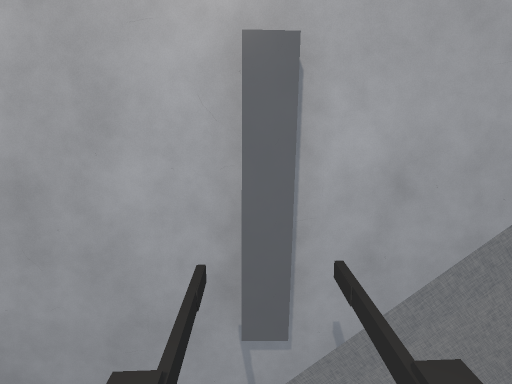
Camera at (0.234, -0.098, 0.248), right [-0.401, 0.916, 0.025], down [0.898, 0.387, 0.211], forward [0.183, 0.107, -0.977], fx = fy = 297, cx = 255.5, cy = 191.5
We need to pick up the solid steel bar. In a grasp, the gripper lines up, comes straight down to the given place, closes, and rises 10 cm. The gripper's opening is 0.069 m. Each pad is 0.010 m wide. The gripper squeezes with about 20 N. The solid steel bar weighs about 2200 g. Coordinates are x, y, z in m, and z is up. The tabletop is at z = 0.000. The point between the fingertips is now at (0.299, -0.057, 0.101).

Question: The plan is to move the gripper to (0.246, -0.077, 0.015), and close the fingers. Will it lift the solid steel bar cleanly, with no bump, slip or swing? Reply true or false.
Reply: false

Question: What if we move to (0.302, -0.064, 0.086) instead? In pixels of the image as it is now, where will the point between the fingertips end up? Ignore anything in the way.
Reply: (255, 259)

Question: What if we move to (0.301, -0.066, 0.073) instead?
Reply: (253, 248)
